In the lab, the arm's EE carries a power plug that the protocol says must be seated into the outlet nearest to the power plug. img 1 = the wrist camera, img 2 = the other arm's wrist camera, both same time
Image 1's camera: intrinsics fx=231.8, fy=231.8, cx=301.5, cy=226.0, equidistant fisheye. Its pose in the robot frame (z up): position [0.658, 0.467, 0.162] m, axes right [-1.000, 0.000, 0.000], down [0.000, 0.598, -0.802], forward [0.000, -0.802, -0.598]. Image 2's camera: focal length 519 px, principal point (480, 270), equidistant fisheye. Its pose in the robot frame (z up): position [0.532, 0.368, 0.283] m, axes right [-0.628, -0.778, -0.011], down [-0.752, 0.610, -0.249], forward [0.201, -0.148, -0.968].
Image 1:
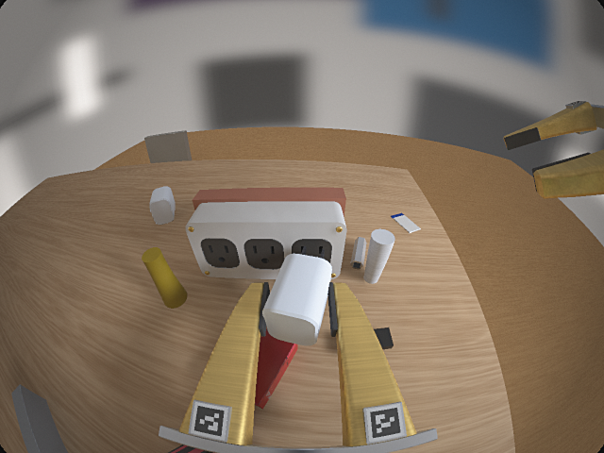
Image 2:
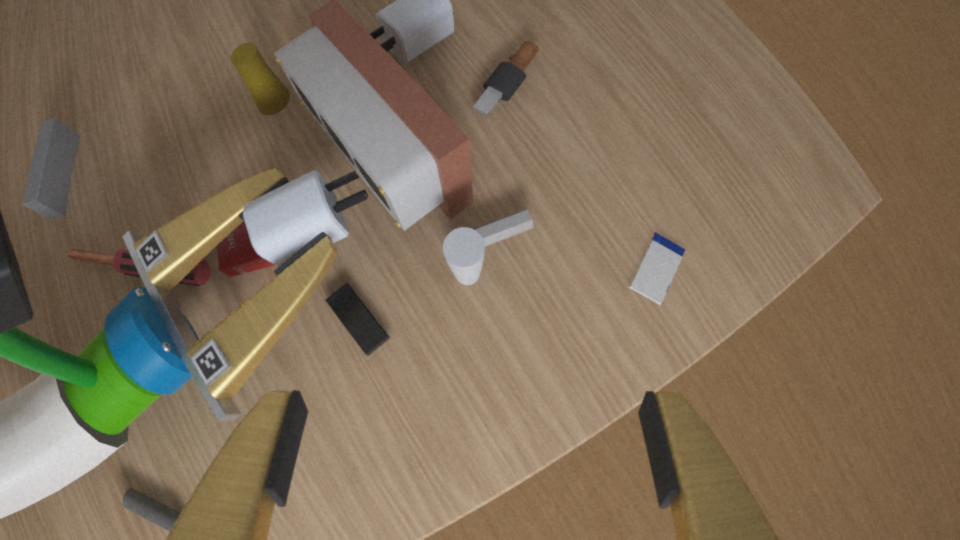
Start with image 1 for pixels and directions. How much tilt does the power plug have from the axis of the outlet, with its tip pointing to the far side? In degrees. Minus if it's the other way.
-1

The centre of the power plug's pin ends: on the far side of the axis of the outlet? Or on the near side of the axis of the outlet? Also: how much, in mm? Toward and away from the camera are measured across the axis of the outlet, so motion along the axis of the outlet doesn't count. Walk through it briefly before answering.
Image 1: tip at (313, 255), outlet at (311, 255)
Image 2: tip at (363, 188), outlet at (371, 184)
Let g be the gap along the axis, d the offset away from image 1's camera, and s the offset to the right in image 1
s ≈ 1.6 mm
In image 1 it looks 0.5 mm out along the axis: 0.69 g + 0.72 d - 0.01 s = 0.5
In image 2 it looks 4.5 mm out along the axis: 1.0 g + 0.07 d - 0.04 s = 4.5
Solving: g = 4.8 mm, d = -3.9 mm
Answer: near side, 3.9 mm
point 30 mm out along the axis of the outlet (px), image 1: (313, 287)
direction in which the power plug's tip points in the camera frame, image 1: [0.25, -0.61, 0.75]
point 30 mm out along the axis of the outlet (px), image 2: (324, 219)
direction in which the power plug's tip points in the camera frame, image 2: [0.91, -0.41, 0.06]
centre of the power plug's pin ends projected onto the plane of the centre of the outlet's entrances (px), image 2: (371, 182)
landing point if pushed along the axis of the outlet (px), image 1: (313, 251)

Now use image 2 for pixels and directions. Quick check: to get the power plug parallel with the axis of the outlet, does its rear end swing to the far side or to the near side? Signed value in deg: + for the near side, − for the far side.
8

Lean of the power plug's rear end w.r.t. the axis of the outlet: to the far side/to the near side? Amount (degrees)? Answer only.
far side, 8°
